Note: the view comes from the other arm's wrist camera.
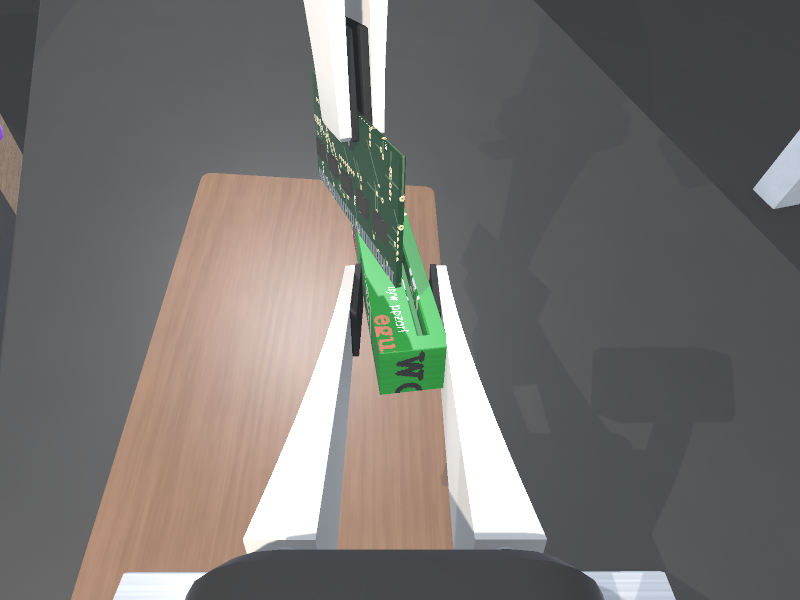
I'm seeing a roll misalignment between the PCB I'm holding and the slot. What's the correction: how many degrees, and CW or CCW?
13° CW
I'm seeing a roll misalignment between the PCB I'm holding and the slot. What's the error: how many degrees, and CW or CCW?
13° CCW
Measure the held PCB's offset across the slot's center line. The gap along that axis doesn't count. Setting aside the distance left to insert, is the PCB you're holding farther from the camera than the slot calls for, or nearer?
Farther
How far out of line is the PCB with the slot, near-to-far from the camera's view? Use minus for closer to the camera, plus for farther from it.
+2.5 mm
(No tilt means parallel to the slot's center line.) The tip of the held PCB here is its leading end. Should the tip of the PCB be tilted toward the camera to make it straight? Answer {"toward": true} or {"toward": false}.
{"toward": false}
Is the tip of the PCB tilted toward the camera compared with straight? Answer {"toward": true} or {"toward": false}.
{"toward": true}
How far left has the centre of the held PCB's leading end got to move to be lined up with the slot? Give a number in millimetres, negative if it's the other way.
-14.9
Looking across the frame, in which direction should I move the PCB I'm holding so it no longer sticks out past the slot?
To the right.
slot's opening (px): (400, 254)
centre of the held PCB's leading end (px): (353, 222)
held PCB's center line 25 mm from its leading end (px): (351, 144)
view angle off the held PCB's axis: 61°
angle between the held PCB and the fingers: 3°
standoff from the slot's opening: 10.6 mm
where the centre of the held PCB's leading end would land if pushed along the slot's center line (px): (354, 250)
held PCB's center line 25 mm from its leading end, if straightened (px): (350, 145)
